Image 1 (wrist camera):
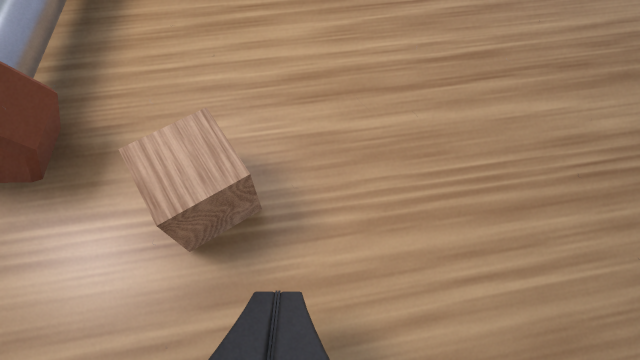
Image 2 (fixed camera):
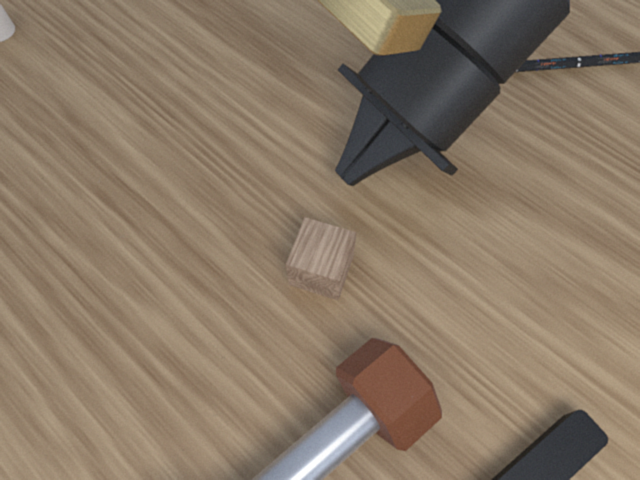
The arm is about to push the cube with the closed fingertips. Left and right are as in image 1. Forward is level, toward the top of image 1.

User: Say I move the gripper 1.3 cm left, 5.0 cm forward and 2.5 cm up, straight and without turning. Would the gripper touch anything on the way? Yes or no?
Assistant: No

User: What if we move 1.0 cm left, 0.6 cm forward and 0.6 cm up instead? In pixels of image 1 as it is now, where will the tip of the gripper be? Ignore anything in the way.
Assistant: [244, 277]

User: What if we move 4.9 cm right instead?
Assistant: [428, 299]
